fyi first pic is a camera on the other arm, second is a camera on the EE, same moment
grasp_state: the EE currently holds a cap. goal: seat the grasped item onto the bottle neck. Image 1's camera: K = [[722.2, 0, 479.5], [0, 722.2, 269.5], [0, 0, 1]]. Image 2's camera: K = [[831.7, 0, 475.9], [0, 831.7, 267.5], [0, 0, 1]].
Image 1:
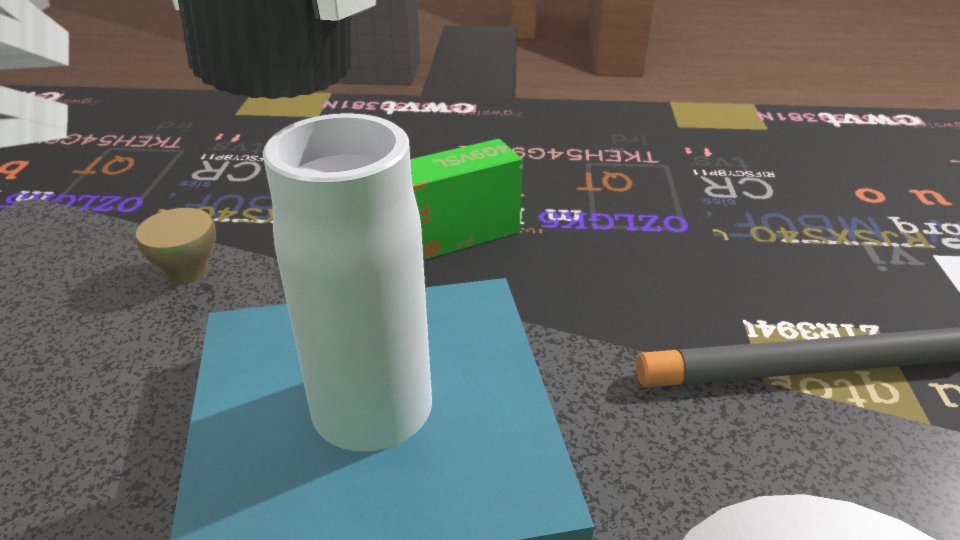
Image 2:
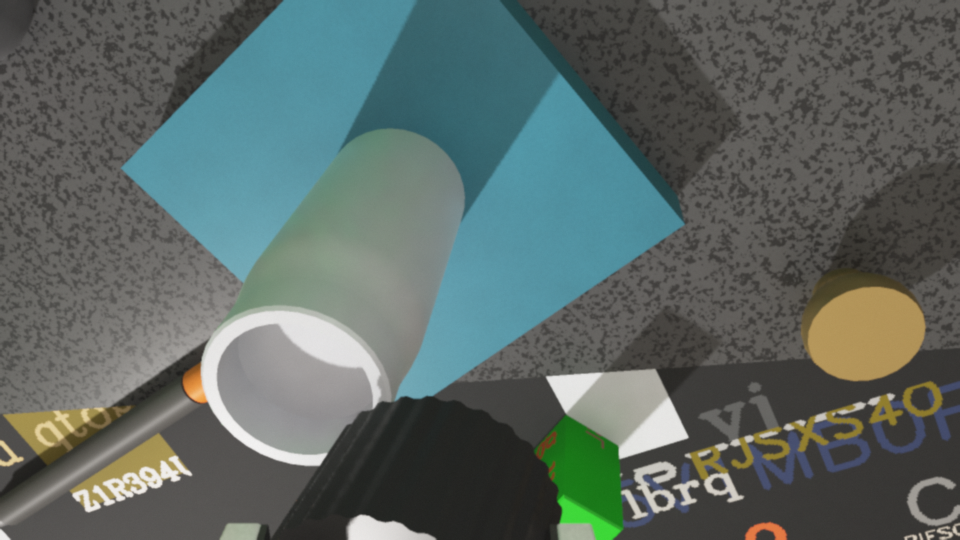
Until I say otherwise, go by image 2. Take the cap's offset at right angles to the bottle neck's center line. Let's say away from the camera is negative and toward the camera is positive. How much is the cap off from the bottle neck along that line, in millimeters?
-1 mm
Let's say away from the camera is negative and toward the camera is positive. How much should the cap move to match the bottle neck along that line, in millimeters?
+1 mm
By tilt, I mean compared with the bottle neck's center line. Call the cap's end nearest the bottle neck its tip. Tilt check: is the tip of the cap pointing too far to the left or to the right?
right
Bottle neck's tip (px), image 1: (336, 143)
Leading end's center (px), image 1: (271, 59)
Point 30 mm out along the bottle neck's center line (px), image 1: (318, 11)
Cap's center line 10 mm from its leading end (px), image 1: (268, 19)
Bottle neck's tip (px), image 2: (294, 392)
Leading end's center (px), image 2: (443, 496)
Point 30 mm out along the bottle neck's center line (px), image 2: (228, 520)
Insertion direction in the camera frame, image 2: [0.11, -0.46, 0.88]
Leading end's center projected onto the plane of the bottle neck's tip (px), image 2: (453, 449)
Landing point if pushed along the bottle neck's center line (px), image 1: (279, 102)
